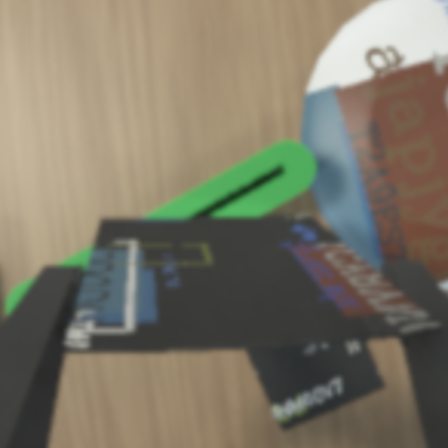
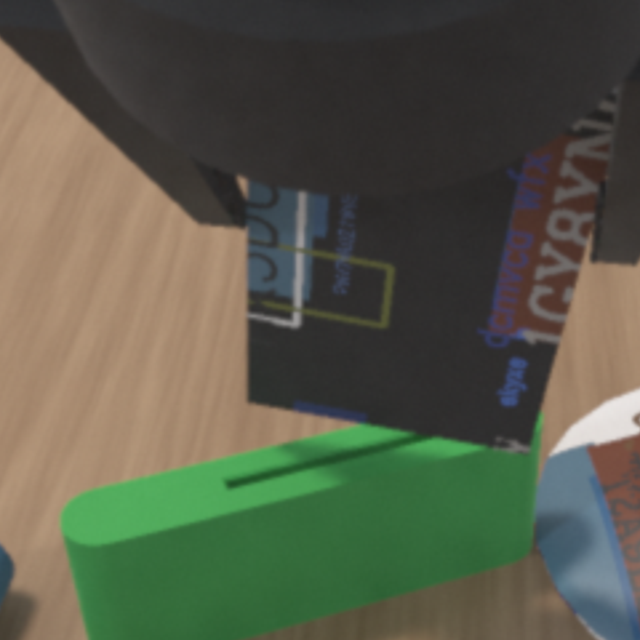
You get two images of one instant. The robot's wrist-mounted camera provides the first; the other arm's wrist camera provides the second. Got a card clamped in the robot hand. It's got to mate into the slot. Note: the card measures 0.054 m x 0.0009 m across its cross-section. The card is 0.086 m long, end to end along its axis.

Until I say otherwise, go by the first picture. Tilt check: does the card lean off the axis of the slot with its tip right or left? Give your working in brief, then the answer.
Tip at [206, 218]
50 mm back along its center line: [229, 273]
If it were straight, that would be at [196, 225]
The difference has a component of 32.9 px right
At about 5.39 px/mm, that's 32.9 / 5.39 = 6.1 mm
Its back end leans asin(6.1 / 50) = 7° that way, so its tip points left
Answer: Left

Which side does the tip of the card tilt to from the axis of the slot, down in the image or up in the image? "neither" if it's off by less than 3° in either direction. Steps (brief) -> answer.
Tip at [206, 218]
50 mm back along its center line: [229, 273]
If it were straight, that would be at [196, 225]
The difference has a component of 48.2 px down in the image
At about 5.32 px/mm, that's 48.2 / 5.32 = 9.1 mm
Its back end leans asin(9.1 / 50) = 10° that way, so its tip points up in the image
Answer: Up

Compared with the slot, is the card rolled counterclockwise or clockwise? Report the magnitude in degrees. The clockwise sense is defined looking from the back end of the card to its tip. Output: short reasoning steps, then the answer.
Across its tip, its midline runs from [106, 219] to [304, 215]
Matched to the slot, that would run from [120, 266] to [293, 169]
So it's rolled about 29° clockwise
Answer: Clockwise, 29°
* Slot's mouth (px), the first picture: [192, 219]
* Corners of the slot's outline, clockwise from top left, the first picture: [100, 265], [282, 164], [286, 172], [104, 273]
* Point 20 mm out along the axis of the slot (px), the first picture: [188, 222]
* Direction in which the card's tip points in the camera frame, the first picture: [-0.18, -0.07, 0.98]
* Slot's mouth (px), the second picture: [368, 448]
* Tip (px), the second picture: [388, 427]
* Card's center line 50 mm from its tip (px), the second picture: [414, 241]
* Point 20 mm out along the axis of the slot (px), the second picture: [366, 367]
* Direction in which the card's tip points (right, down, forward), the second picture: [-0.14, 0.59, 0.79]
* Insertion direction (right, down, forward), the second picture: [-0.04, 0.74, 0.67]
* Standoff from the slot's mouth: 5.3 mm
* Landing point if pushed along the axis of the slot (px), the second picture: [388, 448]
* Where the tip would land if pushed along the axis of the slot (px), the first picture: [207, 217]
